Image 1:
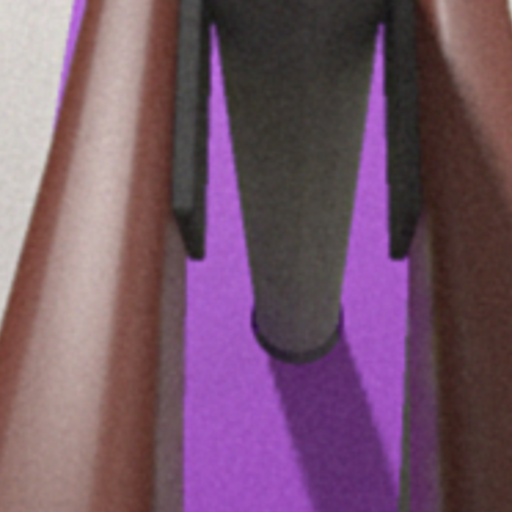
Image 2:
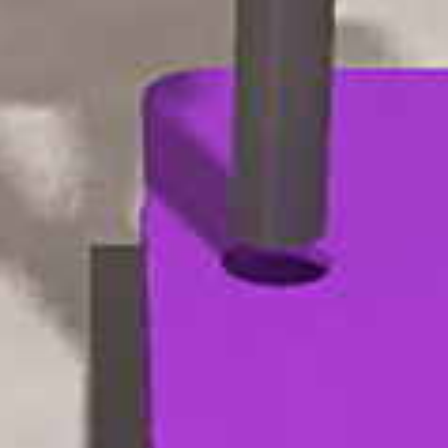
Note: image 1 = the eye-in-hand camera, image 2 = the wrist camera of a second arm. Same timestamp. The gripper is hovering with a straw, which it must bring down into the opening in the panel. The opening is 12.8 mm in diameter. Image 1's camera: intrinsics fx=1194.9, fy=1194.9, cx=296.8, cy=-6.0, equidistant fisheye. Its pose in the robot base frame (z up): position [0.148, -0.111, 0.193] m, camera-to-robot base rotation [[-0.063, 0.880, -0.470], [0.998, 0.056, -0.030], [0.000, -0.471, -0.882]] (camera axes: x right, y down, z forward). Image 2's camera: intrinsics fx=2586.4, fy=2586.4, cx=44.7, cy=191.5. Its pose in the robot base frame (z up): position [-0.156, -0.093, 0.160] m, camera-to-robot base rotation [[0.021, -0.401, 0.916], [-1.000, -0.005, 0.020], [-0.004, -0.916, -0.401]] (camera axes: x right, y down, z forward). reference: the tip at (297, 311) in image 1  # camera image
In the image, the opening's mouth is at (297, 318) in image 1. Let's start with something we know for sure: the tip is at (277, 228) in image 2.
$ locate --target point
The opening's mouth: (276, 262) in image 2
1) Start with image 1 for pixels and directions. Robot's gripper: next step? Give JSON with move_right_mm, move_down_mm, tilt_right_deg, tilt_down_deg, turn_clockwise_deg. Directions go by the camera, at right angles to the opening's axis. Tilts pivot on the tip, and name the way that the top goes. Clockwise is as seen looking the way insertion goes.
{"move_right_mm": 0.0, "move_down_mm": 0.0, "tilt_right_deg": 0, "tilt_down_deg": 0, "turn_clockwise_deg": 0}
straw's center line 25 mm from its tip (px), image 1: (297, 262)
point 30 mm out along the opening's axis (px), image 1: (297, 260)
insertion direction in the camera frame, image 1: [0.00, 0.47, 0.88]
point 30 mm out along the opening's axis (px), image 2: (285, 15)
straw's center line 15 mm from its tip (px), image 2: (281, 106)
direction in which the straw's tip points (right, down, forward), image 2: [0.00, 0.92, 0.40]
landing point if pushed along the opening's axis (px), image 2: (276, 262)
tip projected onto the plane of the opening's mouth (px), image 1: (297, 318)
